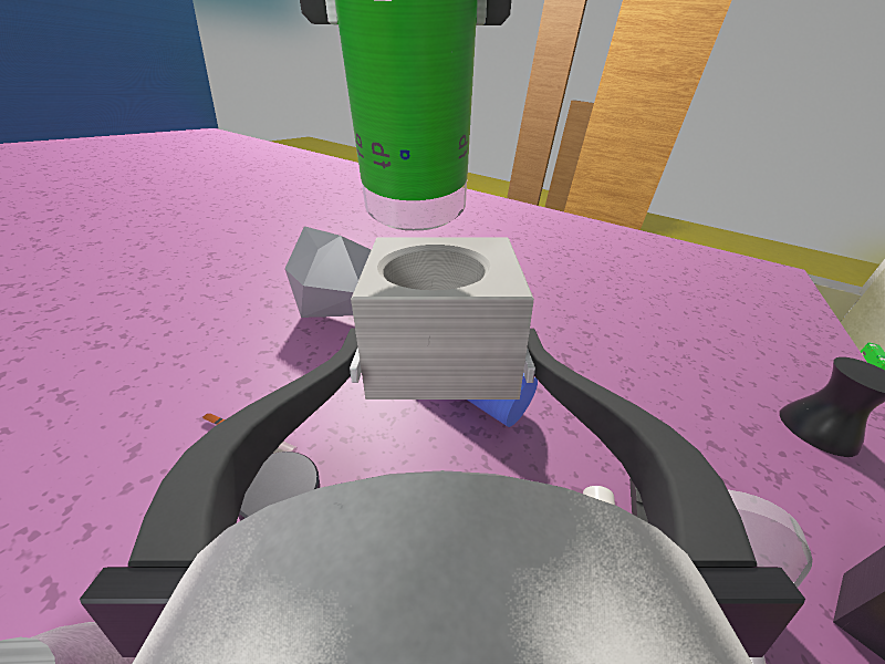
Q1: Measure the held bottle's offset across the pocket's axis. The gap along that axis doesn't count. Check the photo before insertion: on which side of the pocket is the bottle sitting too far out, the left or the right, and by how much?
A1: The left, 6.1 mm
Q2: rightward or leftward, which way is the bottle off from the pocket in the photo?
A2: leftward
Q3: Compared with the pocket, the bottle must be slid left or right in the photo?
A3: Right
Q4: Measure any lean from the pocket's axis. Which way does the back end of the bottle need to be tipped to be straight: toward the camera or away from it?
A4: The back end needs to be tipped away from the camera.
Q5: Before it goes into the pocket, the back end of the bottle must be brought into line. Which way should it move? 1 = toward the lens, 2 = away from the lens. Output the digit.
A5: 2
